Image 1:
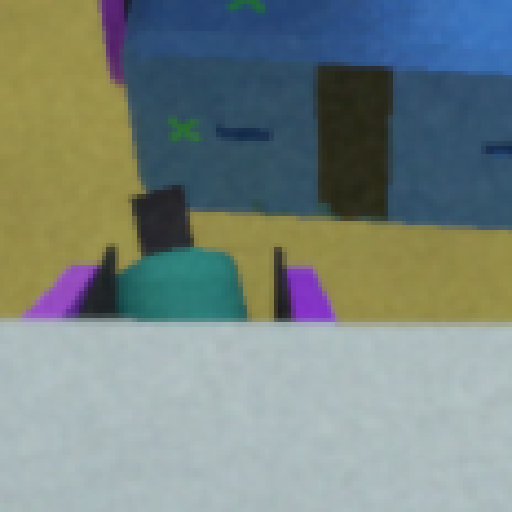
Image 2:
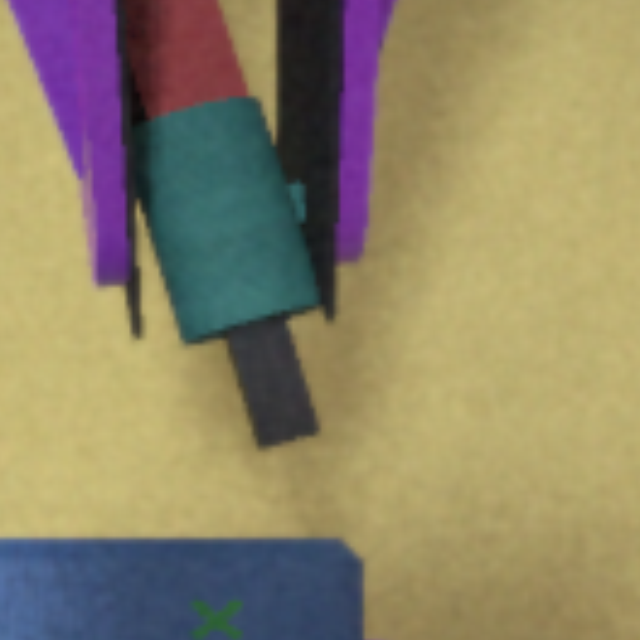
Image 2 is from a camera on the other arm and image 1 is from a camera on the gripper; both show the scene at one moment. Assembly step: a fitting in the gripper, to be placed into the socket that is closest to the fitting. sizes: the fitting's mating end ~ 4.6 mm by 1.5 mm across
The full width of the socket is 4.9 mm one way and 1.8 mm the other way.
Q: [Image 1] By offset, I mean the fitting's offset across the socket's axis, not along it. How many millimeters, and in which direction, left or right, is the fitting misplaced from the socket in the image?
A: 7 mm, left
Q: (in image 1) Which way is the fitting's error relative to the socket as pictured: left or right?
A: Left
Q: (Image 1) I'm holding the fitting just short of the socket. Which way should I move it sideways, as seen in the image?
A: Right.
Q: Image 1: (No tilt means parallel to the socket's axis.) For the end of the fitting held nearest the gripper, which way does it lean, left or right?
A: right
